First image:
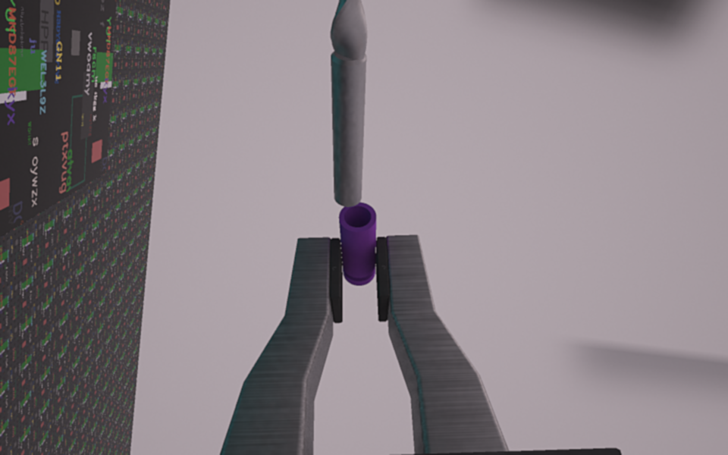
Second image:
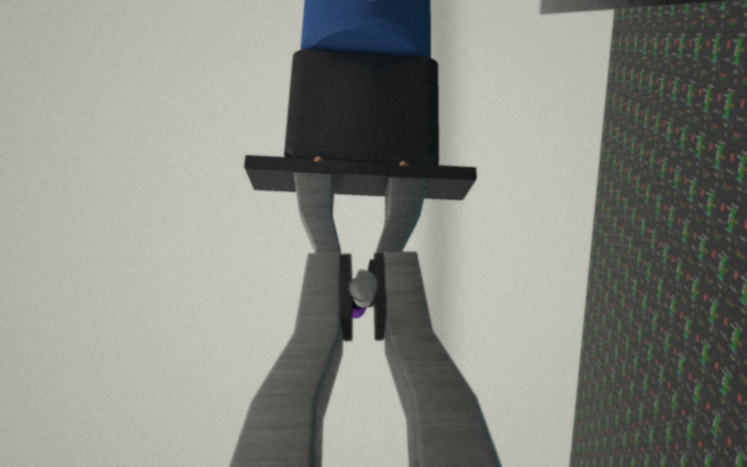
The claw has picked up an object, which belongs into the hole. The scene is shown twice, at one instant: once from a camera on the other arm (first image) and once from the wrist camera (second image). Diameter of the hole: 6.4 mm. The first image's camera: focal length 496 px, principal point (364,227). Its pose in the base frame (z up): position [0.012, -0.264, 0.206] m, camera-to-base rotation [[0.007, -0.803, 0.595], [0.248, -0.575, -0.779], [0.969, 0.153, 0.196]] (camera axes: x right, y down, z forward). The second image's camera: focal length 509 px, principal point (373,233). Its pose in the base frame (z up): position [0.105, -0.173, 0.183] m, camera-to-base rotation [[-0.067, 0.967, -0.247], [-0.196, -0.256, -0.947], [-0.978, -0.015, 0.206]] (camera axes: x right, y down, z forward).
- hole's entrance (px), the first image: (357,216)
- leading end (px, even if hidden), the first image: (347,198)
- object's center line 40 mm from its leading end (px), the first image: (348,24)
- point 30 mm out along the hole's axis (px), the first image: (354,116)
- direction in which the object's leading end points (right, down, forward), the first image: [-0.03, 0.66, 0.75]
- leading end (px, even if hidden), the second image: (363,298)
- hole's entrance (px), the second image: (356,300)
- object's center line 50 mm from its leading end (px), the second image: (363,291)
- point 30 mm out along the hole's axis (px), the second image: (359,289)
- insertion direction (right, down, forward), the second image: [-0.06, 0.24, 0.97]
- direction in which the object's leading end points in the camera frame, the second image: [-0.02, 0.16, 0.99]
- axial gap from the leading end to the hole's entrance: 0.7 cm
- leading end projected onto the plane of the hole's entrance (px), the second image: (362,300)
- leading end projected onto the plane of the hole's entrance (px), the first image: (348,217)
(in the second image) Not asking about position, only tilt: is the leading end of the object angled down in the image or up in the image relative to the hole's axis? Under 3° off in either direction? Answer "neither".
up
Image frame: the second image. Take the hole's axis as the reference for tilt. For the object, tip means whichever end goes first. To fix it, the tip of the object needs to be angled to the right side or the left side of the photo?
It needs to be angled to the left side.
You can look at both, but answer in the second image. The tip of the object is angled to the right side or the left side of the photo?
It is angled to the right side.
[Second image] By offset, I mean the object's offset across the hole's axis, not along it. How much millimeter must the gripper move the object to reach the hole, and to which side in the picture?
2 mm to the left
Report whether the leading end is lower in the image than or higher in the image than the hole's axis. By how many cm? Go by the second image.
0.0 cm
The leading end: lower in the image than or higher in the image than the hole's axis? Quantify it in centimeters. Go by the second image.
0.0 cm
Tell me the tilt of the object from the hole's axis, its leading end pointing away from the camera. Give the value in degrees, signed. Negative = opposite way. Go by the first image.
-4.8
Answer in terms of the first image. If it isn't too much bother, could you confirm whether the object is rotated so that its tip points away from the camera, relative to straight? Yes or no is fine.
No
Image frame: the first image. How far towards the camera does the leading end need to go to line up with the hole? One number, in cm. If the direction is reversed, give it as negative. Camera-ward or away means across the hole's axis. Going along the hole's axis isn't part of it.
0.0
